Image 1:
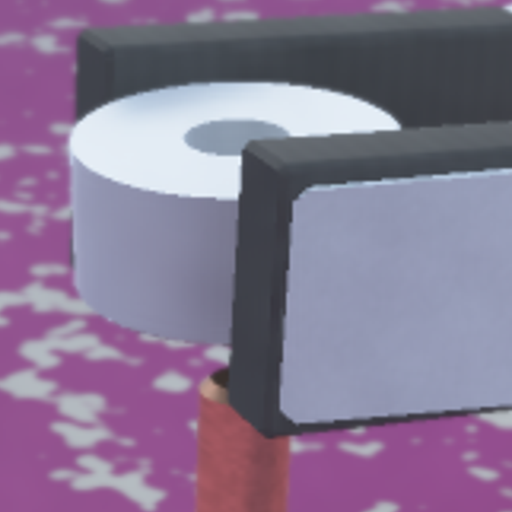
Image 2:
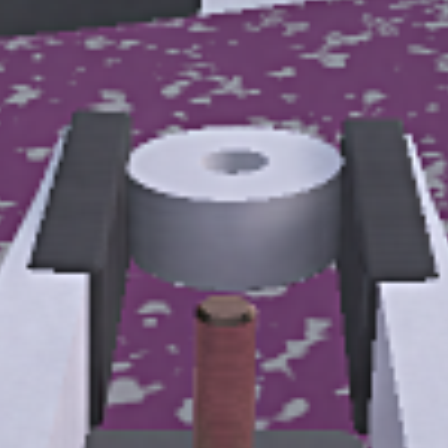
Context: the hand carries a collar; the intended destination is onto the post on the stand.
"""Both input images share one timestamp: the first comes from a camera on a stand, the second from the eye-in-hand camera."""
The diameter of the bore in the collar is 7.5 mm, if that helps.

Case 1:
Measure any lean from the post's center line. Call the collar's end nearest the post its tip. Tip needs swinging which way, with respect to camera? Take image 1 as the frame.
Toward the camera.
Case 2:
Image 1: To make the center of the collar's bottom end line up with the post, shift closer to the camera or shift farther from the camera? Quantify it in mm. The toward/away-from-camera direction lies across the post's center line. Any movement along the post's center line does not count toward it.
Closer, 0.6 mm
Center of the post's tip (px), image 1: (246, 378)
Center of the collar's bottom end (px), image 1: (237, 281)
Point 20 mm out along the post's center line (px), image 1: (258, 106)
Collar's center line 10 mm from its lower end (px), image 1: (237, 146)
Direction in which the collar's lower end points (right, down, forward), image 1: [0.01, 0.85, 0.53]
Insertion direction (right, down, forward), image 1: [-0.03, 0.87, 0.49]
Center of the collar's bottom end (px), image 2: (235, 249)
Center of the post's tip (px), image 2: (225, 305)
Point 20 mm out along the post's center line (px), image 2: (227, 147)
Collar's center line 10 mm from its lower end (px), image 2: (234, 167)
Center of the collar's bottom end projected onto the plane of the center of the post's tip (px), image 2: (234, 303)
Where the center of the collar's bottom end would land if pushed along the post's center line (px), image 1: (233, 374)
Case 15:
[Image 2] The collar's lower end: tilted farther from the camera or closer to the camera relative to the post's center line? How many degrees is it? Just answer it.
Closer, 3°
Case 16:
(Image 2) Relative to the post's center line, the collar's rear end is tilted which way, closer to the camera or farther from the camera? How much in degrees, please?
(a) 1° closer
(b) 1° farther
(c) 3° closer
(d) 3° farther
d
